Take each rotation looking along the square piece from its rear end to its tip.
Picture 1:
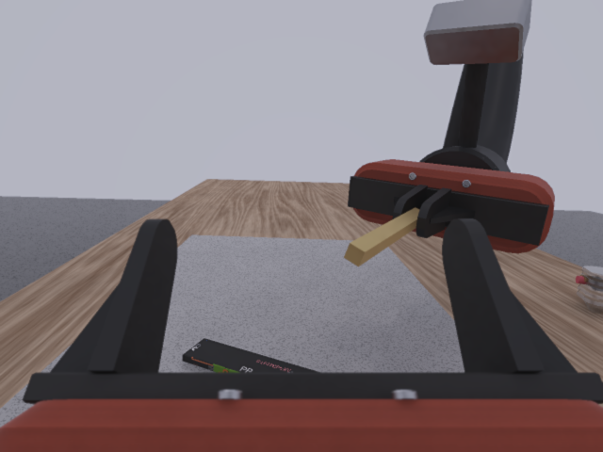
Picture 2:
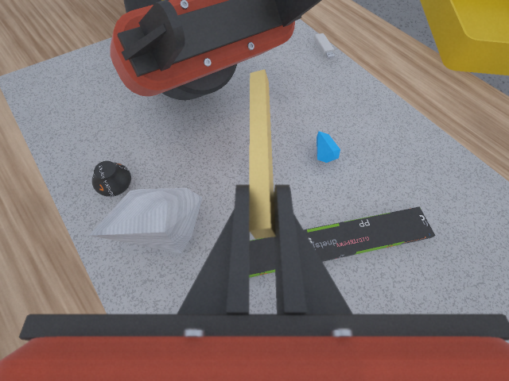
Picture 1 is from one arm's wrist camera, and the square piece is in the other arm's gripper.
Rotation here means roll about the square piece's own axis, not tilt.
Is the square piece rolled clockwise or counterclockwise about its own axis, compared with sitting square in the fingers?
counterclockwise

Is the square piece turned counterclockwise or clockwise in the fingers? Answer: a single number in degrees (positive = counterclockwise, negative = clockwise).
+17
